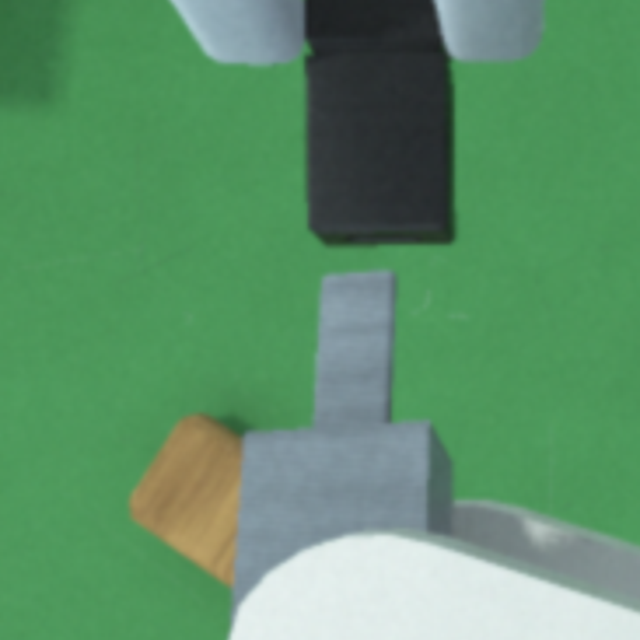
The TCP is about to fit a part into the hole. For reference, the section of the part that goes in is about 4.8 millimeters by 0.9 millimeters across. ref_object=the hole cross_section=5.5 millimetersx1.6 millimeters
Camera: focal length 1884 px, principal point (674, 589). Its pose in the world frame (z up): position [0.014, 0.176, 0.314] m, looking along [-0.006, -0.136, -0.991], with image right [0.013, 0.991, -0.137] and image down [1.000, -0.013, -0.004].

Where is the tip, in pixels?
(359, 276)

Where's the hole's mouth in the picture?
(383, 238)

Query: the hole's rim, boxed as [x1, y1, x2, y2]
[345, 236, 420, 241]

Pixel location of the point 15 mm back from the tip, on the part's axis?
(348, 497)

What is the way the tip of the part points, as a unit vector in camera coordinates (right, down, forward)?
[-0.02, -0.94, 0.35]

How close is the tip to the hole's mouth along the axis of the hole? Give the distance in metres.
0.0063 m

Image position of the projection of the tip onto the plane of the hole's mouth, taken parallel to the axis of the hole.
(358, 174)

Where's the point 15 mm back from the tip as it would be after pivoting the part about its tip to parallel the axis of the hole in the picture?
(362, 516)

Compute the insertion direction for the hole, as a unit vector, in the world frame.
[-1.00, 0.00, 0.01]

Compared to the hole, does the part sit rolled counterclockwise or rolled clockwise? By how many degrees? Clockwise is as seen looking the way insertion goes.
Counterclockwise, 8 deg

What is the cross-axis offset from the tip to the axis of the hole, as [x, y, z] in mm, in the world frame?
[-0.1, -4.6, -20.9]

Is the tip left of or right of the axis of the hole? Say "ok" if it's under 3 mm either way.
ok

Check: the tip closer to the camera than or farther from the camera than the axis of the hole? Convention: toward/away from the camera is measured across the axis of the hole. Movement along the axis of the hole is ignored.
Closer

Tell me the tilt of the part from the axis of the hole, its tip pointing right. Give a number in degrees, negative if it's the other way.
3

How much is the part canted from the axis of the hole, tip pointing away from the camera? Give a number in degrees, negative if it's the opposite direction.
20

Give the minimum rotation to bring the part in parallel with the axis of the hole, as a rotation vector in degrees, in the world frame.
[0, 20, -3]

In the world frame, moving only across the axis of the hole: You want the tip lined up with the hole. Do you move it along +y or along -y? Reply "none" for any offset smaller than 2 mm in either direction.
-y
